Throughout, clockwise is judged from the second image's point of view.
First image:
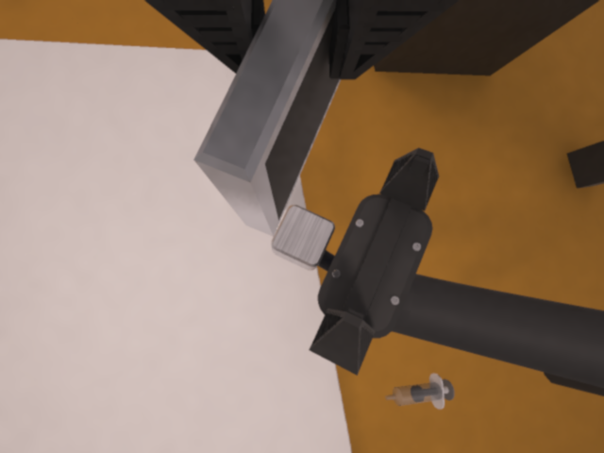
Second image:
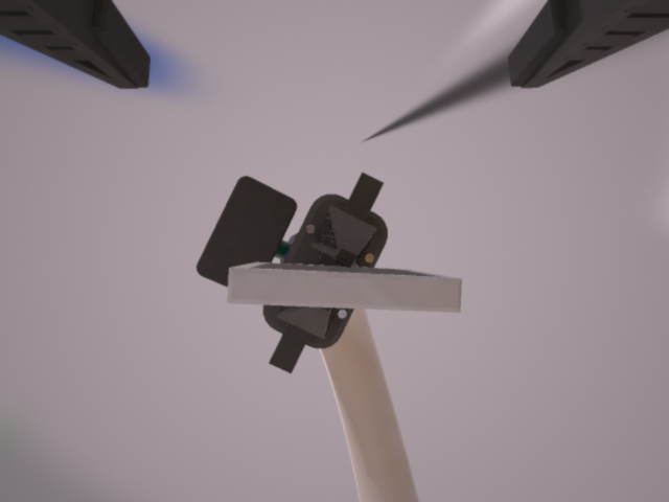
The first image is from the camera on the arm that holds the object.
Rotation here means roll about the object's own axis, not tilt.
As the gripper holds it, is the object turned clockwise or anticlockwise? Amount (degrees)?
anticlockwise, 23°
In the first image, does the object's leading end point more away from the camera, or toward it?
away
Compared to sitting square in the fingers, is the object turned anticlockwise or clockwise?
anticlockwise
